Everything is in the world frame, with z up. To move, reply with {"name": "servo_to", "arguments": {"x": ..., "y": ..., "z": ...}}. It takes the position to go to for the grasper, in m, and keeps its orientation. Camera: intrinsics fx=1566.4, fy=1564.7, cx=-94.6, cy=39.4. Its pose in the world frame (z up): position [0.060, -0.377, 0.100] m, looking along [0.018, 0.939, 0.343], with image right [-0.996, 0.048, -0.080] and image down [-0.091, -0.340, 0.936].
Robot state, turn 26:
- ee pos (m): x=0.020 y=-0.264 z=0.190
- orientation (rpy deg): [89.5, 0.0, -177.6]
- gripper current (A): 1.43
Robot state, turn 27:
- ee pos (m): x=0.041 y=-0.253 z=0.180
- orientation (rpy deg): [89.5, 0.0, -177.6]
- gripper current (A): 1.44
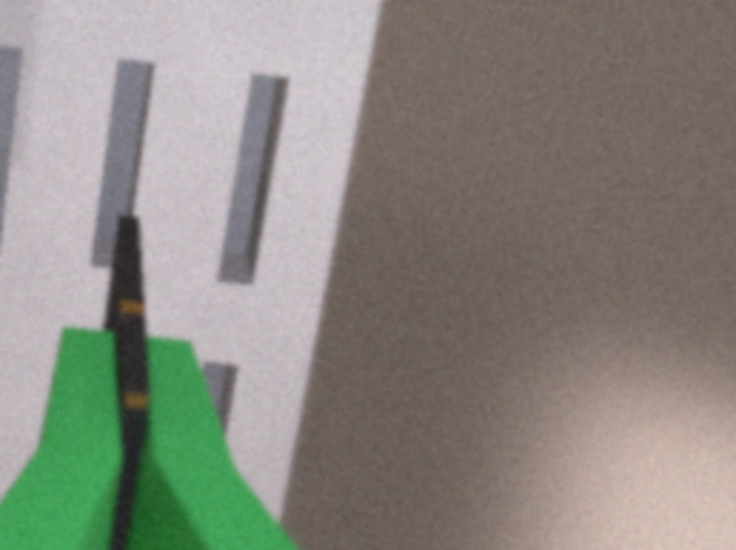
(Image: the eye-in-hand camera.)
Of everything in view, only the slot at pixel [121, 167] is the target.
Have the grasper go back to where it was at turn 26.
{"name": "servo_to", "arguments": {"x": 0.020, "y": -0.264, "z": 0.190}}
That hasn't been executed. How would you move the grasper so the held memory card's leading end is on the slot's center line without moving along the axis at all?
{"name": "servo_to", "arguments": {"x": 0.040, "y": -0.253, "z": 0.173}}
